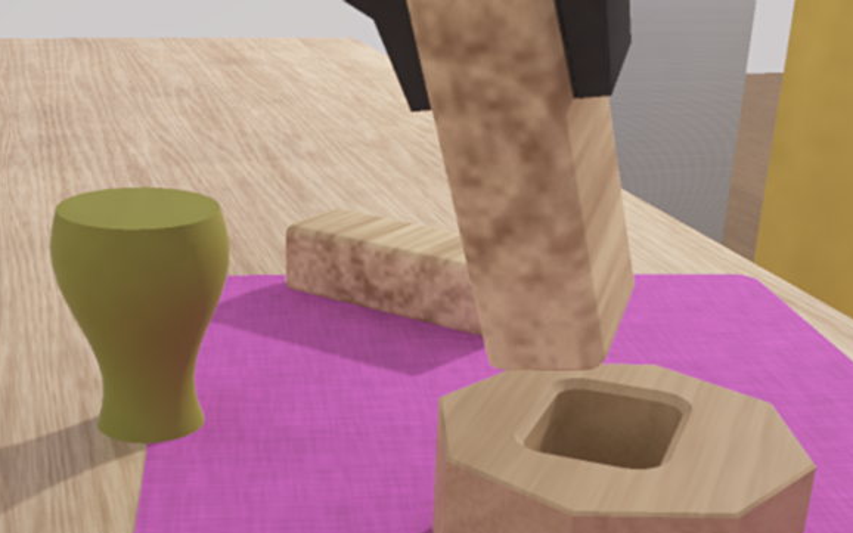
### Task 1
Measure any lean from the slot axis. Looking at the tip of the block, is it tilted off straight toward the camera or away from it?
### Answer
Away

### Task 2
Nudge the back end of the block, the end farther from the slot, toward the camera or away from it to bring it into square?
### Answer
Away from it

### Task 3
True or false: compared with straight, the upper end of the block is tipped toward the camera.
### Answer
True

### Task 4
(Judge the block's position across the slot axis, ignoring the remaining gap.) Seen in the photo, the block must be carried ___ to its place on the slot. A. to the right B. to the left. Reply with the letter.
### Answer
A

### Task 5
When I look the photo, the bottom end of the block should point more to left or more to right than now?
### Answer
left

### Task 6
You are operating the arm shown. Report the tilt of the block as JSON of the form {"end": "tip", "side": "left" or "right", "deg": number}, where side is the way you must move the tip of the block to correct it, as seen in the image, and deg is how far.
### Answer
{"end": "tip", "side": "left", "deg": 13}

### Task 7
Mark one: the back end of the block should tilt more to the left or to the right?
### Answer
right

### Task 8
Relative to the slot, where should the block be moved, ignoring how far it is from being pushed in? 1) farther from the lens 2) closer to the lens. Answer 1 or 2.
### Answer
1

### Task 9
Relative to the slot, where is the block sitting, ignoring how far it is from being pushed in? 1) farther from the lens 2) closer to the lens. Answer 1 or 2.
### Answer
2
